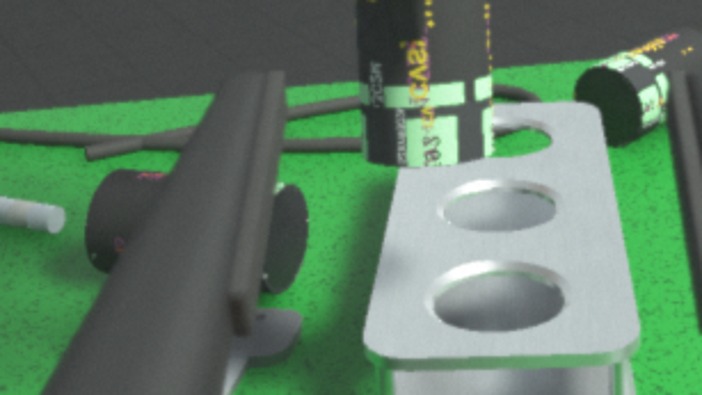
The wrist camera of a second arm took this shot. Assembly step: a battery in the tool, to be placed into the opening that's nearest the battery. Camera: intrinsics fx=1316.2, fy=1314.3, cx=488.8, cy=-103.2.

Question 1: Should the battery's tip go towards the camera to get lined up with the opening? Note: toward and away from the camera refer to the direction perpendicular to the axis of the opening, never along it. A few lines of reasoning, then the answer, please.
Tip at (428, 154), opening at (498, 294)
Gap along the axis ≈ 36.4 mm
Pushed straight in, it lands at (435, 289)
Its miss has a component of 8.3 px away from the camera
Scale that way ≈ 1.88 px/mm
Offset = 8.3 / 1.88 = 4.4 mm
So: Yes
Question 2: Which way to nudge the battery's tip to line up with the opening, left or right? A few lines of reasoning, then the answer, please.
Tip at (428, 154), opening at (498, 294)
Gap along the axis ≈ 36.4 mm
Pushed straight in, it lands at (435, 289)
Its miss has a component of 62.3 px left
Scale that way ≈ 3.95 px/mm
Offset = 62.3 / 3.95 = 15.8 mm
So: Right
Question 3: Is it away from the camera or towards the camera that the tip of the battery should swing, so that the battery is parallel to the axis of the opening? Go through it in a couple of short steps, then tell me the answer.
Tip at (428, 154)
20 mm back along its center line: (424, 74)
If it were straight, that would be at (424, 78)
The difference has a component of 4.6 px away from the camera
At about 1.26 px/mm, that's 4.6 / 1.26 = 3.7 mm
Its tail end leans asin(3.7 / 20) = 11° that way, so its tip points towards the camera
So: Away
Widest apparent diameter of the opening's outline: 132 px
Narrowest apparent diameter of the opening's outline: 63 px
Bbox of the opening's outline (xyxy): [432, 264, 564, 328]
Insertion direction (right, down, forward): [0.04, 0.98, 0.18]
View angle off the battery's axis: 79°
